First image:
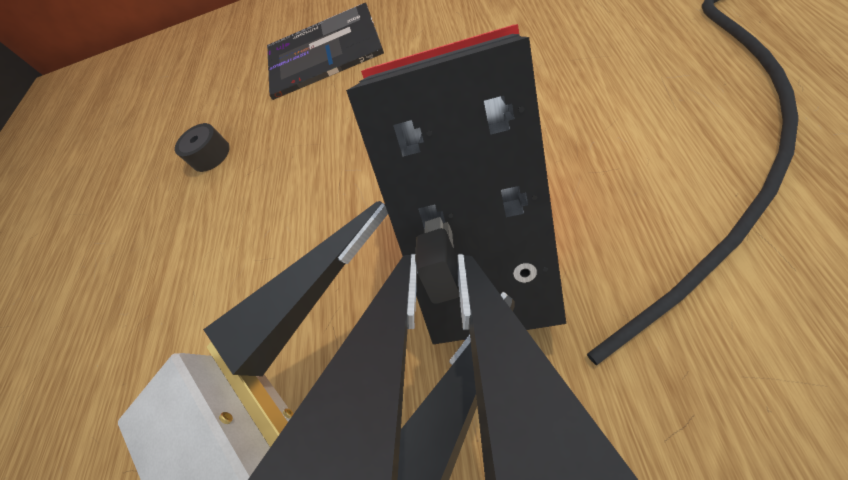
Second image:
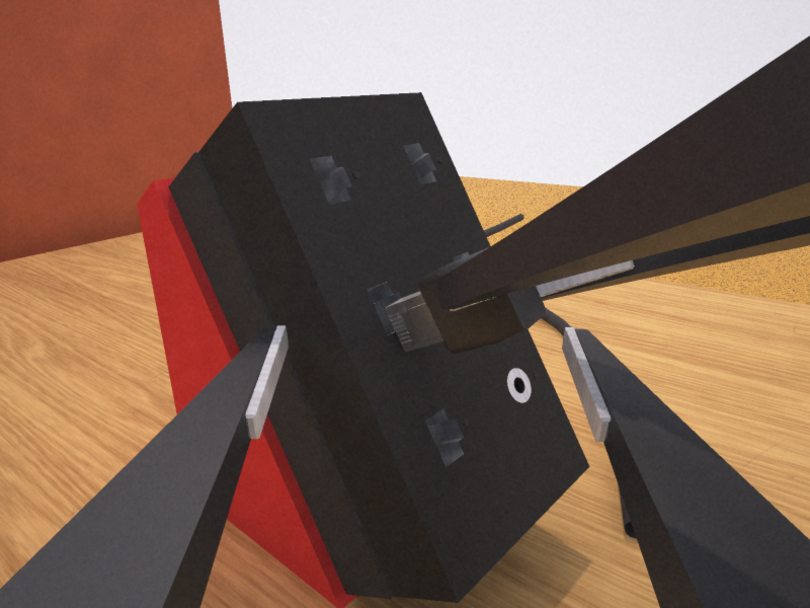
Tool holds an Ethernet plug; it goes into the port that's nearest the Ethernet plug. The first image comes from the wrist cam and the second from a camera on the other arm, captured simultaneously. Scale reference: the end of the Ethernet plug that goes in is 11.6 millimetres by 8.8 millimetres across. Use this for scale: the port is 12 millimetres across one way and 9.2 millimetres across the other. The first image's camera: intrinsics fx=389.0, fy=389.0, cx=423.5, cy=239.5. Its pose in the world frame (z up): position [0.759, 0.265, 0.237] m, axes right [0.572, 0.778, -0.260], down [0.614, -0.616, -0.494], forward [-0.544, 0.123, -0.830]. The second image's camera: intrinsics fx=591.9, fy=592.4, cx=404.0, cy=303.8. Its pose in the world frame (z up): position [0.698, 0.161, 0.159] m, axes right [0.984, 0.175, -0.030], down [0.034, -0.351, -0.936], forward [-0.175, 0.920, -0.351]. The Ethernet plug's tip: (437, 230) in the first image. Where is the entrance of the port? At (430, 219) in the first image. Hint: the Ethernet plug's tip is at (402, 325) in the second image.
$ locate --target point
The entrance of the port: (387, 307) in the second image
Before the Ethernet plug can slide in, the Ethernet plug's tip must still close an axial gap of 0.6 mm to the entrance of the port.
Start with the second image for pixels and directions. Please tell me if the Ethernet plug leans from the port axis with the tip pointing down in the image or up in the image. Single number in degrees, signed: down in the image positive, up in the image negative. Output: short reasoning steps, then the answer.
Tip at (402, 325)
10 mm back along its center line: (431, 315)
If it were straight, that would be at (429, 313)
The difference has a component of 2.7 px down in the image
At about 4.35 px/mm, that's 2.7 / 4.35 = 0.6 mm
Its tail end leans asin(0.6 / 10) = 3° that way, so its tip points up in the image
=> -3
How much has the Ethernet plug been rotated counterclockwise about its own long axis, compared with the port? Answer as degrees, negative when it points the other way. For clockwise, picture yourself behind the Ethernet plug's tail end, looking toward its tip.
6
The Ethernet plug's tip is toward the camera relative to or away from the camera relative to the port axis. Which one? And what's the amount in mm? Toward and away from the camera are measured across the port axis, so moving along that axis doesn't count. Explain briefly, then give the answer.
The second image: tip at (402, 325), port at (387, 307)
The first image: tip at (437, 230), port at (430, 219)
Let g be the gap along the axis, d the offset away from the second image's camera, and s the offset downward in the second image
s ≈ 5.3 mm
In the second image it looks 1.5 mm out along the axis: 0.67 g + 0.74 d - 0.02 s = 1.5
In the first image it looks 3.5 mm across the axis (right is positive): 0.93 d + 0.38 s = 3.5
Solving: g = 0.6 mm, d = 1.6 mm
=> away, 1.6 mm
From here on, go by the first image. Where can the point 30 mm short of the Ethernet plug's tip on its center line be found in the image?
(438, 273)
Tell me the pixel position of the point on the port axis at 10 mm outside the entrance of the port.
(429, 230)
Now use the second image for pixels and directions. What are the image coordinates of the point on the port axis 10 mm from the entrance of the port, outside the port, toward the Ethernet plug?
(413, 295)
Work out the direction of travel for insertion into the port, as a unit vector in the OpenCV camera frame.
[-0.62, 0.30, 0.72]
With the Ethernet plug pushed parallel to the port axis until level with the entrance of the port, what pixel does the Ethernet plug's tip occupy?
(400, 325)
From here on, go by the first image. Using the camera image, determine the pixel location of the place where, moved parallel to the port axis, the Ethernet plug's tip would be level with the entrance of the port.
(437, 230)
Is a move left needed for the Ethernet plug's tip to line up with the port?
yes
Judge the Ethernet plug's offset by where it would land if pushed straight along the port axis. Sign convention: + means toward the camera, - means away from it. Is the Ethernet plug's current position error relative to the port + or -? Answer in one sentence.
The error is -.
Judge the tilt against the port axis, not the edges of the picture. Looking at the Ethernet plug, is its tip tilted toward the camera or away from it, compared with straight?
toward
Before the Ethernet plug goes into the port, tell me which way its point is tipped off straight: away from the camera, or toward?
Toward
